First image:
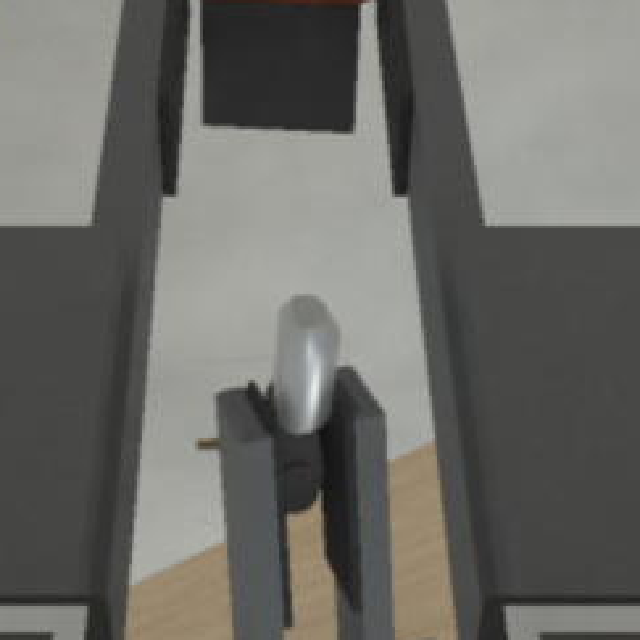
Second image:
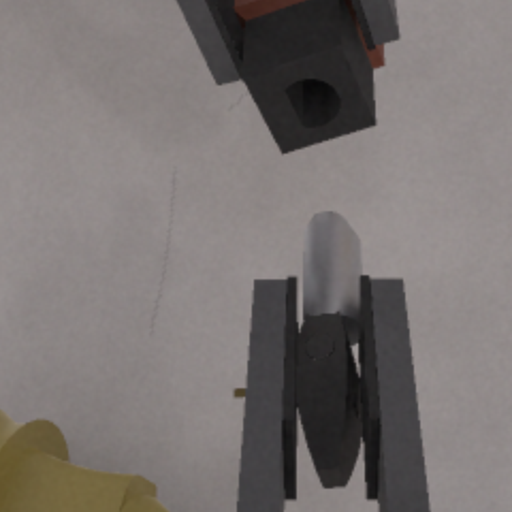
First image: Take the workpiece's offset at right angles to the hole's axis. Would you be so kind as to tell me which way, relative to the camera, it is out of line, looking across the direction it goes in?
Toward the camera
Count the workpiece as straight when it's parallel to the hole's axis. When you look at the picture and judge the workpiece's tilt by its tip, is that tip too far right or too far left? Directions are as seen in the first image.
The tip is too far right.
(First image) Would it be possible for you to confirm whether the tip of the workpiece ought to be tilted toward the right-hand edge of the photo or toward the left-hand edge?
It ought to be tilted toward the left-hand edge.
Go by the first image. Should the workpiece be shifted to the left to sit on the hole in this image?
Yes
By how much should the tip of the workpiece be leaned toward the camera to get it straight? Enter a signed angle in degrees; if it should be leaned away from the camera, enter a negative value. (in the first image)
-9°
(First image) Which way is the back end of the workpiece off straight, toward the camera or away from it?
Away from the camera, by 9°.
